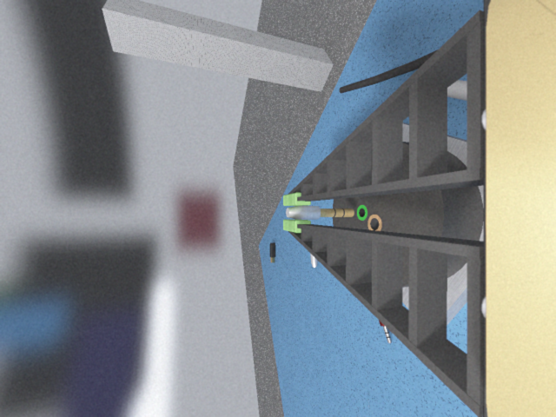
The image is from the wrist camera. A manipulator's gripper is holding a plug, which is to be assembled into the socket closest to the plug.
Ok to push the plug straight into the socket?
Yes. It's lined up and straight, so push it straight in.

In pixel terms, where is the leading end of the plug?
[352, 212]

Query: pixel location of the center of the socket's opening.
[362, 212]

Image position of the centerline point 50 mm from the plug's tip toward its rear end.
[291, 212]

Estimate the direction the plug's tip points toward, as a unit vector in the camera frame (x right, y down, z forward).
[0.95, 0.00, 0.32]

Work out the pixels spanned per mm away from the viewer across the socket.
0.9

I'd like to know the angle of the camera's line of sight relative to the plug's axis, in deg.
53°

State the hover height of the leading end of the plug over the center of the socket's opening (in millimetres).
9 mm

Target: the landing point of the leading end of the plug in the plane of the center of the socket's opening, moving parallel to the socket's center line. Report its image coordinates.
[361, 212]

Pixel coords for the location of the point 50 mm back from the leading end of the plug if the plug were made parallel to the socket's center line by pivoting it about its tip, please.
[291, 212]
